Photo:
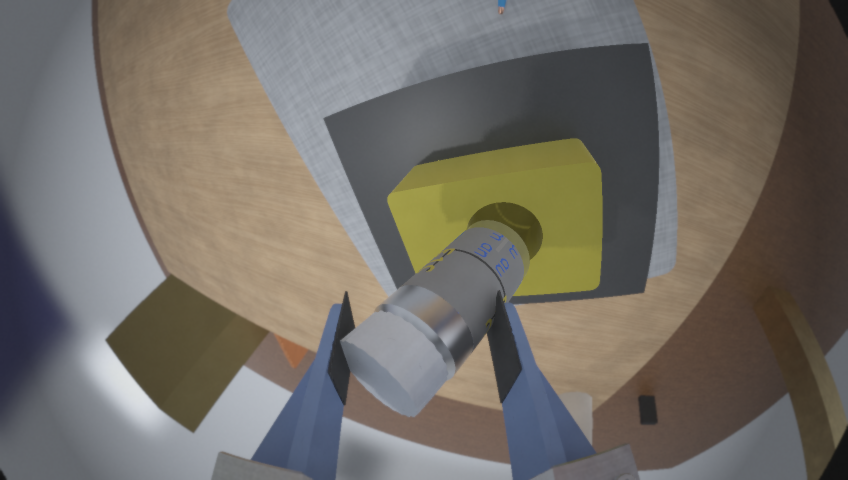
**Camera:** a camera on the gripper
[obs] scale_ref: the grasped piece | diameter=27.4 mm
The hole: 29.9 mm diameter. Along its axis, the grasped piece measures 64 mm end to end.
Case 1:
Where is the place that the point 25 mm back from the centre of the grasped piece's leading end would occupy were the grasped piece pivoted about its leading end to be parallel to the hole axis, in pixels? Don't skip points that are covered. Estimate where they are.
[488, 300]
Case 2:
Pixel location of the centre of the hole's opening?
[504, 237]
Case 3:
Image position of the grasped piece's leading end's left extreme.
[469, 241]
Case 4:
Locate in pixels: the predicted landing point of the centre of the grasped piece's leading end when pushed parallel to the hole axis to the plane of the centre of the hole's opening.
[498, 240]
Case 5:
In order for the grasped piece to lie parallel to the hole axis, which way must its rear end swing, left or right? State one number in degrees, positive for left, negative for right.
-20
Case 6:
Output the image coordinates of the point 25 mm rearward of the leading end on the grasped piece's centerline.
[462, 291]
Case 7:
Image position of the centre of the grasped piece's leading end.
[497, 251]
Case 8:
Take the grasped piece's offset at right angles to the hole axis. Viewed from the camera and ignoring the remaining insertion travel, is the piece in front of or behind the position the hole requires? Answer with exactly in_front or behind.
behind
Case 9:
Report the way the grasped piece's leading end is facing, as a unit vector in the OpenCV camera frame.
[0.63, -0.45, 0.64]
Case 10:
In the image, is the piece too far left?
Yes
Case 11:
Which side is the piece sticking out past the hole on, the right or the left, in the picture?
left
